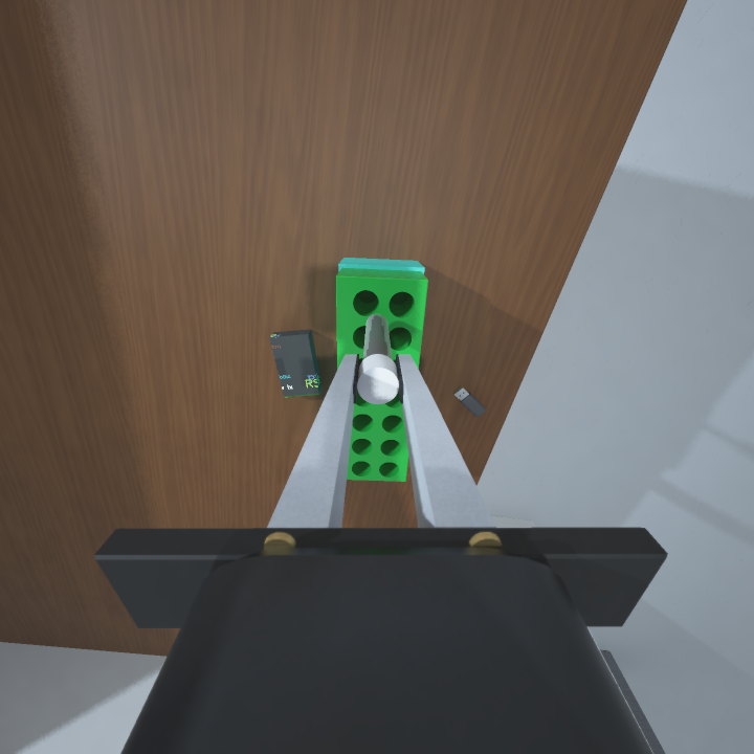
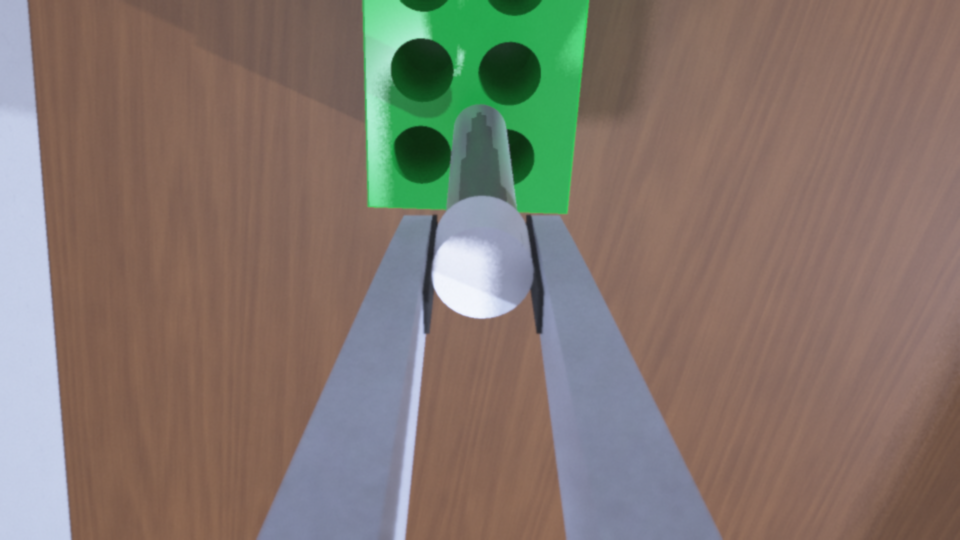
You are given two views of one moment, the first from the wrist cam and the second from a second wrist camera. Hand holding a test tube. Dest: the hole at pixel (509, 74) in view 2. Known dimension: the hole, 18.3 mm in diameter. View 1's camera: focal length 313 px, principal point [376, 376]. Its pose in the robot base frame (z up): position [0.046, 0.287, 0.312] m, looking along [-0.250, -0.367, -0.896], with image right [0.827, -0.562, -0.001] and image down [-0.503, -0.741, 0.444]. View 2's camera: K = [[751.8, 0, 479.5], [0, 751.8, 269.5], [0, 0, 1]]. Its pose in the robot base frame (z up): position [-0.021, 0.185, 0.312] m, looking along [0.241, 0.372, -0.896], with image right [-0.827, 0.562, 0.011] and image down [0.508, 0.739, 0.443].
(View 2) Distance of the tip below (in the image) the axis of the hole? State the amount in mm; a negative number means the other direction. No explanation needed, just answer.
13.5
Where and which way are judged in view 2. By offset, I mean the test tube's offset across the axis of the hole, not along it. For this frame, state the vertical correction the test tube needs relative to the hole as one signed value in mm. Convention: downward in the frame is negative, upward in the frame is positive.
+13.5 mm
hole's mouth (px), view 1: [365, 337]
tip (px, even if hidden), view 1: [376, 323]
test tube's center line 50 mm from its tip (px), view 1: [377, 350]
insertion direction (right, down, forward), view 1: [0.00, -0.44, 0.90]
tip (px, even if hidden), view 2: [479, 129]
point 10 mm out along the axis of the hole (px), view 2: [511, 81]
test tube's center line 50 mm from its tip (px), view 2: [481, 190]
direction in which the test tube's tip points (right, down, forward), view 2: [-0.01, -0.44, 0.90]
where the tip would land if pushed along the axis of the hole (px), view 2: [479, 120]
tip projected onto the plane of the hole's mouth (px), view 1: [376, 319]
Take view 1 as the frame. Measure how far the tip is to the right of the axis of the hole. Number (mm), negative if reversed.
7.8
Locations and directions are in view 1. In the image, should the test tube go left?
Yes
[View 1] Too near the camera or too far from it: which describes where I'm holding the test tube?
Too near the camera.
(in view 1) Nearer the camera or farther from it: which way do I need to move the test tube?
Farther from it.
